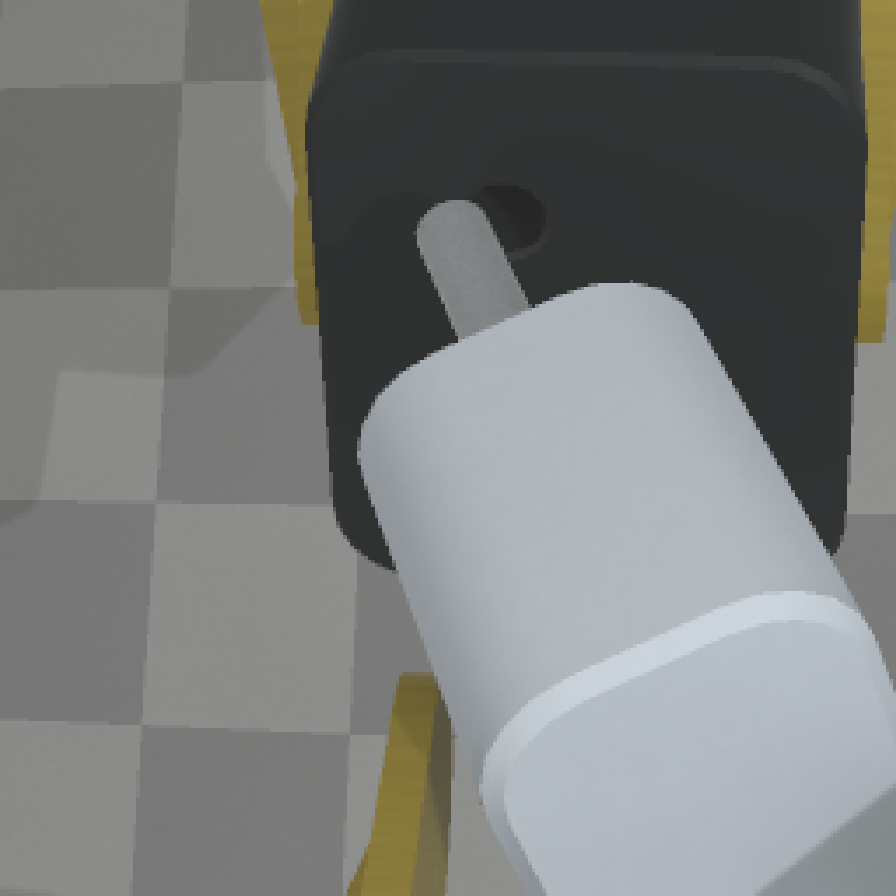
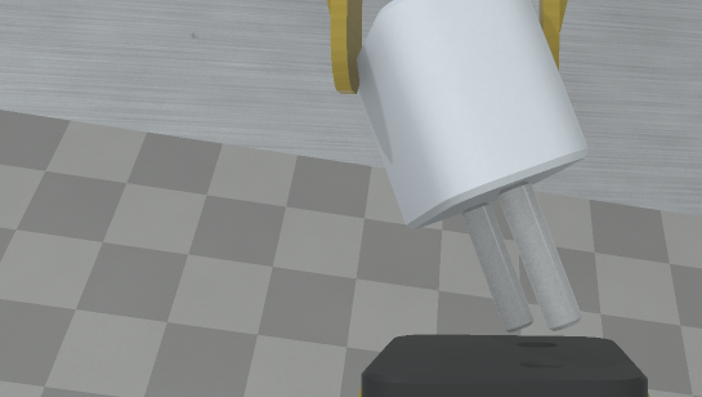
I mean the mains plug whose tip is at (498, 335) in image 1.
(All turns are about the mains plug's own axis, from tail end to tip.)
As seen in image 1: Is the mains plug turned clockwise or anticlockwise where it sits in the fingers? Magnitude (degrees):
Anticlockwise, 17°

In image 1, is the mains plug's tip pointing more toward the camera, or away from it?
Away

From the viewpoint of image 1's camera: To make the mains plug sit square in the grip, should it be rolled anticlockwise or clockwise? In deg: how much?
Clockwise, 17°

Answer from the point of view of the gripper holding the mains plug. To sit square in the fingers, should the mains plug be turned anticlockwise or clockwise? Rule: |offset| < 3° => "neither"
Clockwise

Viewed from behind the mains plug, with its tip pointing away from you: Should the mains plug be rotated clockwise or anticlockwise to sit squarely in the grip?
Clockwise
